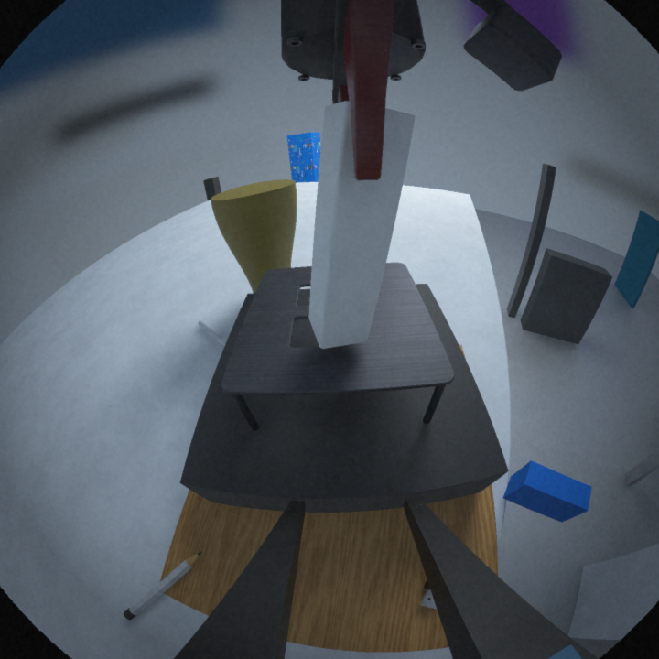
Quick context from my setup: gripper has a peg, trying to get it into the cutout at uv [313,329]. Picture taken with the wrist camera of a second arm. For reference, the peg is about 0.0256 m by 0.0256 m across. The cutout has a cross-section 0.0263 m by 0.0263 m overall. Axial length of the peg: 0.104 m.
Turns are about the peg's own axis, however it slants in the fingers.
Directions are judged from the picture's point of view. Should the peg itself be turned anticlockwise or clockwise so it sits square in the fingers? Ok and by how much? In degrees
18° clockwise
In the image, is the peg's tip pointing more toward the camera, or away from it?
away
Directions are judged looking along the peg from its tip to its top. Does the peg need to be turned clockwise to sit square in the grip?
no
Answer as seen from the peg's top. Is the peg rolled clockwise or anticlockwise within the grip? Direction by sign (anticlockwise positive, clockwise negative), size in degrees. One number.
18
